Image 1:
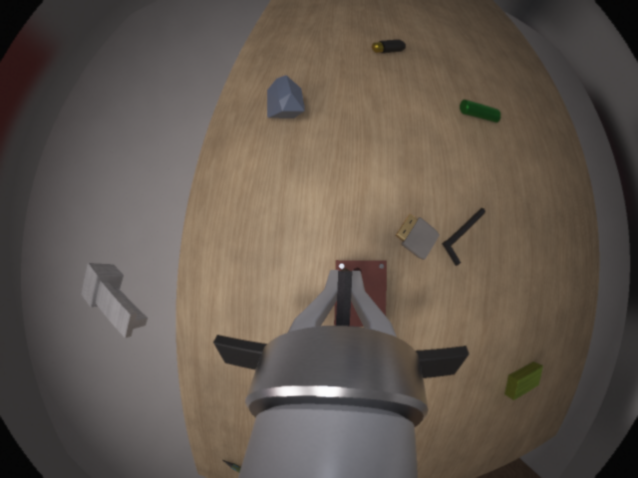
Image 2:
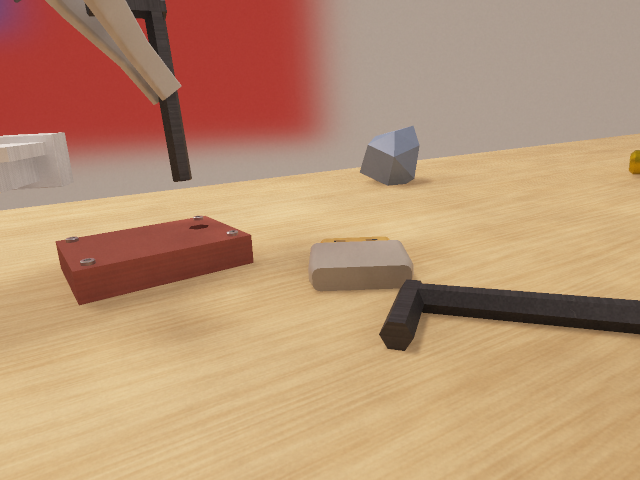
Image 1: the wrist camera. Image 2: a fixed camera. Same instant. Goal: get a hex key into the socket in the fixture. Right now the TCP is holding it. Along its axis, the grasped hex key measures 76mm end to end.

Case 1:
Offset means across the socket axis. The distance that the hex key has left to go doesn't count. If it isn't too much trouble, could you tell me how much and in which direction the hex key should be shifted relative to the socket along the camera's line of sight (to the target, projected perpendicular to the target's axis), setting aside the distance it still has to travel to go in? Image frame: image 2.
12.3 mm toward the camera

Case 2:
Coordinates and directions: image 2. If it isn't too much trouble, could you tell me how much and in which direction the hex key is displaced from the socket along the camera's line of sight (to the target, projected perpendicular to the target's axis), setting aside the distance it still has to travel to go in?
12.3 mm away from the camera

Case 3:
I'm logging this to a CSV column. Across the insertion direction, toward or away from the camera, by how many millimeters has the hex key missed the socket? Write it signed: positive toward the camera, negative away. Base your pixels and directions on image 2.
-12.3

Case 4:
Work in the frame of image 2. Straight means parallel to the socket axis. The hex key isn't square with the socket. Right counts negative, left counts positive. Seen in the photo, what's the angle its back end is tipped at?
3°

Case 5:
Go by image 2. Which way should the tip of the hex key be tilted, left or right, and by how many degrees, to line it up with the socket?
Left, 3 degrees

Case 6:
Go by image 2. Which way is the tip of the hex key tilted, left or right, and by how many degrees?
Right, 3 degrees

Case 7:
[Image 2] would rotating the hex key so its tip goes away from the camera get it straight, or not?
yes

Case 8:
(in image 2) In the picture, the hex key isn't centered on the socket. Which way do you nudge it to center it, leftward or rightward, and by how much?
Rightward, 4.4 mm

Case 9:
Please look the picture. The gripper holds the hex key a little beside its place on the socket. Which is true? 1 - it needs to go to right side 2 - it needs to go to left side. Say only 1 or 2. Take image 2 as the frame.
1

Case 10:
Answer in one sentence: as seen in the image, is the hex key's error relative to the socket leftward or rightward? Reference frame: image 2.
Its error is leftward.
